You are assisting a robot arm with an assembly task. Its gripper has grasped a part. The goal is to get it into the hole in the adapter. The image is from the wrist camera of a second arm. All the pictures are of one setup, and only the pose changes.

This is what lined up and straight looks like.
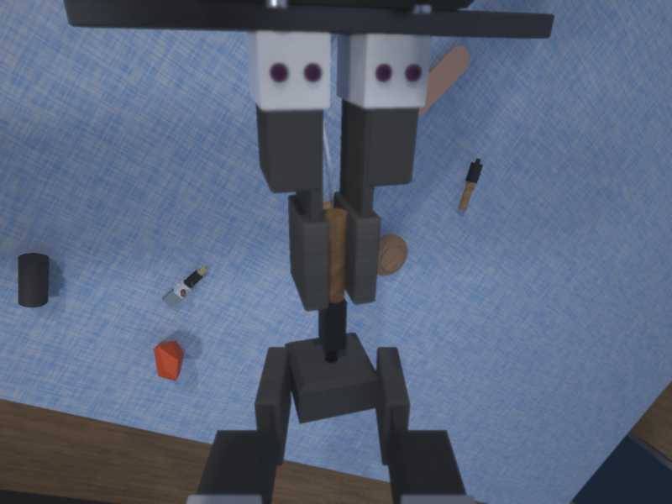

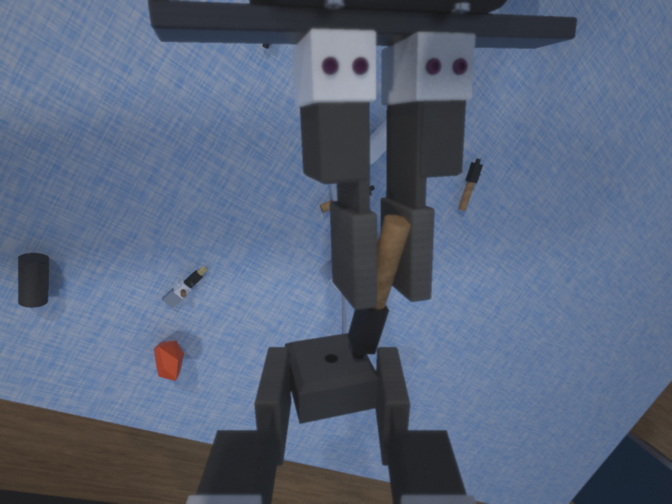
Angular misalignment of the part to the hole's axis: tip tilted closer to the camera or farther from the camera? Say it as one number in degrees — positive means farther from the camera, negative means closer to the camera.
2
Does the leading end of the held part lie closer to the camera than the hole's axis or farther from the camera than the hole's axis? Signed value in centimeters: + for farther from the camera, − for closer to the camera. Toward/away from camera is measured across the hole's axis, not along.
-0.08
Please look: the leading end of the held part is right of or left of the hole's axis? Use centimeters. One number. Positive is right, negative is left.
0.97
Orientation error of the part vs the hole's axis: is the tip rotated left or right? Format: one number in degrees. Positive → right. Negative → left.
-10

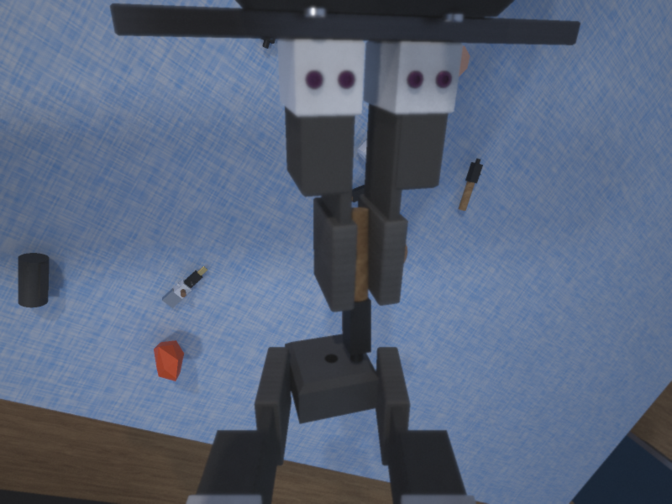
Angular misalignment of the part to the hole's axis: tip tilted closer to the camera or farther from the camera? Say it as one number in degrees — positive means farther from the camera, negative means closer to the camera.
-11
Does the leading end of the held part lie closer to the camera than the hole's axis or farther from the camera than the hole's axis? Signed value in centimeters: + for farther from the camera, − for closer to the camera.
-0.25
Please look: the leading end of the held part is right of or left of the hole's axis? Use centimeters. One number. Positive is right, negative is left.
0.92
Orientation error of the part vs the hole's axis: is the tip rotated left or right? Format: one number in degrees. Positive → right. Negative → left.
3

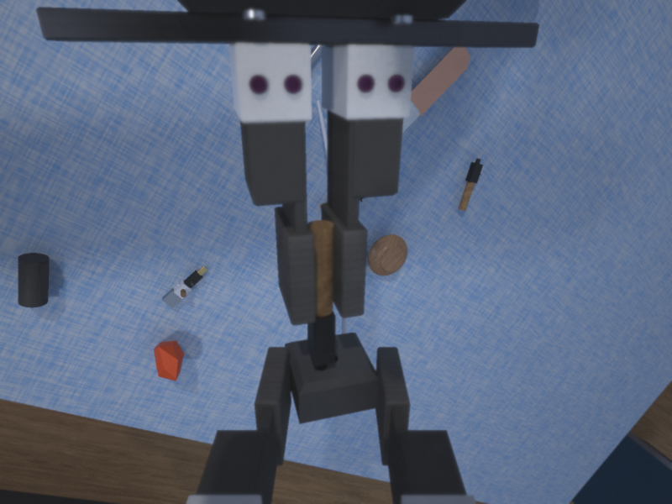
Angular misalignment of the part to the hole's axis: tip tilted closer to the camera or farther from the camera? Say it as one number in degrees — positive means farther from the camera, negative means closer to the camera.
-1
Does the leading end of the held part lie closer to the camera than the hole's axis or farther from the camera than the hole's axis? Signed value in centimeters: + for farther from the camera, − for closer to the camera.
-0.47
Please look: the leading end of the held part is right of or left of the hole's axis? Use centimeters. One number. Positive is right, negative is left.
-0.36
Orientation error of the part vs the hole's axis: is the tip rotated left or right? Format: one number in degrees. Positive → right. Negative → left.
1

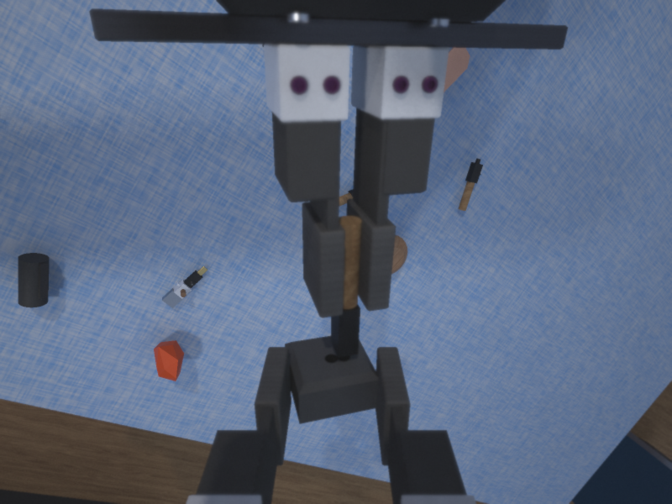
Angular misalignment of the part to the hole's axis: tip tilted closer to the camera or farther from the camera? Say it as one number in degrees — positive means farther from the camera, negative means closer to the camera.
0
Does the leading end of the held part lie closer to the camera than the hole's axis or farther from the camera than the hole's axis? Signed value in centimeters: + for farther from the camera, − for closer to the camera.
0.06
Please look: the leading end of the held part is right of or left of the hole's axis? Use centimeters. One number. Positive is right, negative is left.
0.46
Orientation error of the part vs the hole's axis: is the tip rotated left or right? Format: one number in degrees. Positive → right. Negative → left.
0

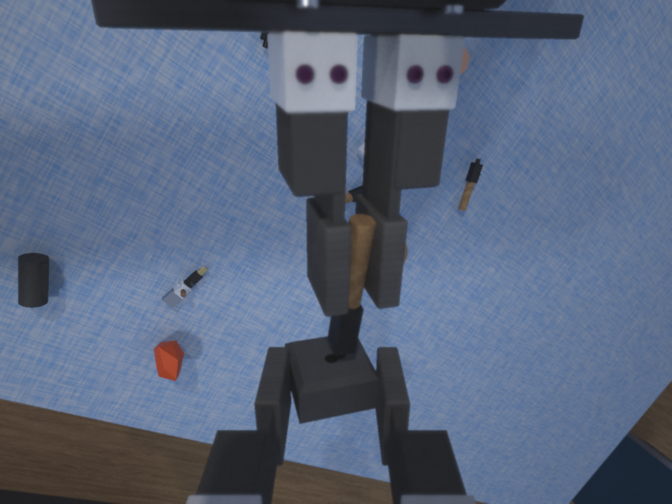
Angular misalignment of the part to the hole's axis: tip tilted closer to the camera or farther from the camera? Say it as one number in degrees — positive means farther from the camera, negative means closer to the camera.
3
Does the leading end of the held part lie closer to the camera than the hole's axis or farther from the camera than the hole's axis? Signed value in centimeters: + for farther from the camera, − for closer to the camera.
-0.10
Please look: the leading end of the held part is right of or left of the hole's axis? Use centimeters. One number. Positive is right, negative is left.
0.29
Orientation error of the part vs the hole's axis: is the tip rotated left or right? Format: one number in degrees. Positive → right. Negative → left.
-6

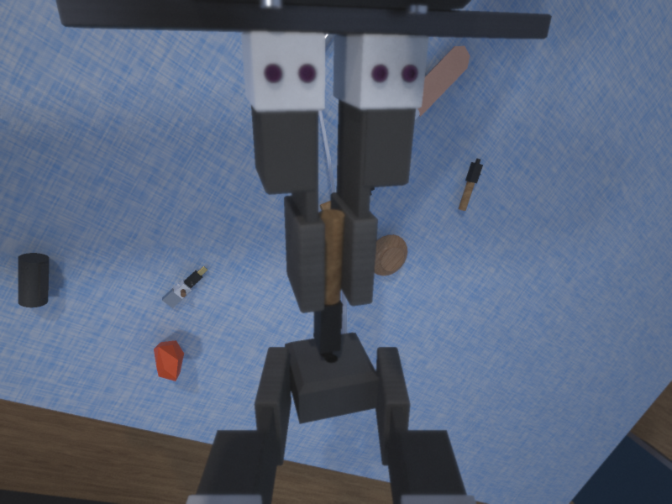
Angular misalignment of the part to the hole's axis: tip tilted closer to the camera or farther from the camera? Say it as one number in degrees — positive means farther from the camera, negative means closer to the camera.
0
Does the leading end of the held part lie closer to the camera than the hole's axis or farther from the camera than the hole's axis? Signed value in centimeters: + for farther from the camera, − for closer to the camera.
-0.06
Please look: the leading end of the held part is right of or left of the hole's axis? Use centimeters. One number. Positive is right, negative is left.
-0.19
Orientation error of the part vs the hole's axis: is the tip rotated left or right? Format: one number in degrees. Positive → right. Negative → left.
-1

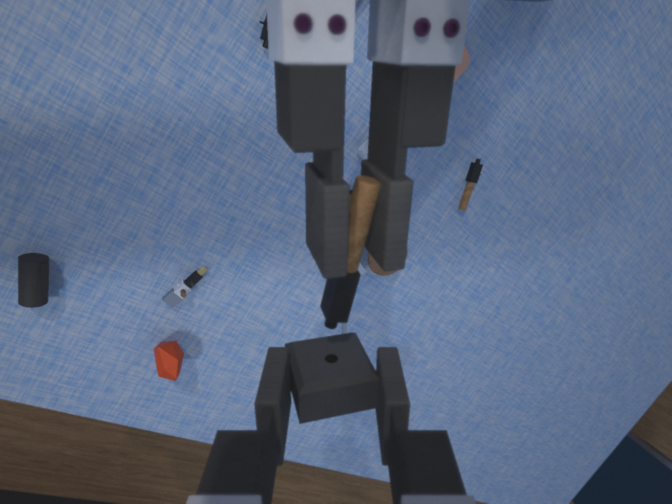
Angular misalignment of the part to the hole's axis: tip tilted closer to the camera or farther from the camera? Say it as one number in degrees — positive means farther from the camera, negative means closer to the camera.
-1
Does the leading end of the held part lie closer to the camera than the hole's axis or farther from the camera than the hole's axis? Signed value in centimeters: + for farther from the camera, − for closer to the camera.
0.19
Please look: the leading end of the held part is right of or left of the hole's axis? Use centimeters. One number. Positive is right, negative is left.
-0.05
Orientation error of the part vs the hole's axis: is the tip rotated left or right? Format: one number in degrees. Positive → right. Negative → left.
-12
